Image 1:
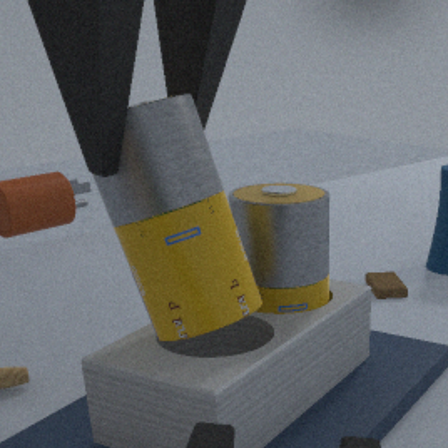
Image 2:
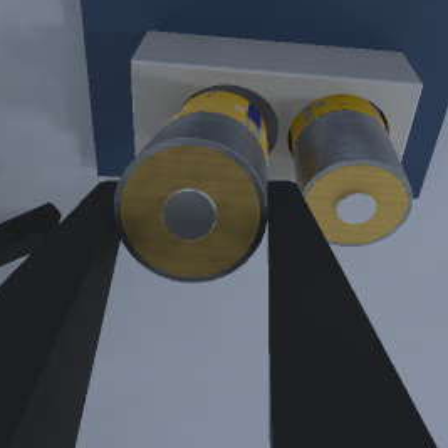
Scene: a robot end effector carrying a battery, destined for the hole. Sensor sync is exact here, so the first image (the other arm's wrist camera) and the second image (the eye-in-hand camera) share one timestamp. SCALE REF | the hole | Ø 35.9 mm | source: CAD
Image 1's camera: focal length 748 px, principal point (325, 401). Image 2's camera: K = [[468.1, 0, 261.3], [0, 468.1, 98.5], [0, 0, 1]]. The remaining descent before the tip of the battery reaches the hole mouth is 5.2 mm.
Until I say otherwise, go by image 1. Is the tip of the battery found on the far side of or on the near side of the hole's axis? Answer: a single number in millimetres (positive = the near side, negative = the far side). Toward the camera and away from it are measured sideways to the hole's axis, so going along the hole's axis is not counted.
2.3
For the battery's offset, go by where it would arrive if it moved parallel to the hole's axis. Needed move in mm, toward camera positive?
-2.3 mm
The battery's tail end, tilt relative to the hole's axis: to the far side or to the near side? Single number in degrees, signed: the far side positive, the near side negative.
10
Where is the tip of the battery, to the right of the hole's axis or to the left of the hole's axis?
left
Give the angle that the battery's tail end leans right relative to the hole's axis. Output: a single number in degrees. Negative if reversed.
-16
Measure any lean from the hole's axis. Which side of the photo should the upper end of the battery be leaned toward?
The right.
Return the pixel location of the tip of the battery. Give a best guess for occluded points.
(210, 320)
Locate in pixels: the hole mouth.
(215, 333)
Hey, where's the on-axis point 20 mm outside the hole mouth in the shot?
(211, 270)
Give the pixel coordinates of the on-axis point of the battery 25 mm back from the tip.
(180, 239)
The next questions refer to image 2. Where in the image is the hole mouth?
(227, 130)
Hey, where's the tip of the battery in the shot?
(218, 138)
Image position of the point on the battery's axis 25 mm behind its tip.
(210, 161)
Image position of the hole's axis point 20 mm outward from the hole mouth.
(223, 164)
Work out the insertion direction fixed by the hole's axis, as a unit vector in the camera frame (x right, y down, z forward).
[0.00, -0.48, 0.88]
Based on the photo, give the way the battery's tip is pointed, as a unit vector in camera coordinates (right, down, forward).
[0.01, -0.18, 0.98]
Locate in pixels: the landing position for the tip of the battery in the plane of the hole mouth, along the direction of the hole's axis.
(220, 130)
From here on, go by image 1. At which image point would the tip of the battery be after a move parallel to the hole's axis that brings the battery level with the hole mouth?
(211, 336)
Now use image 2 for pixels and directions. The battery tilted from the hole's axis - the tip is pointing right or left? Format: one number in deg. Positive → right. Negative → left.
3
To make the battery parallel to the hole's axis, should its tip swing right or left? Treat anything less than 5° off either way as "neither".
neither
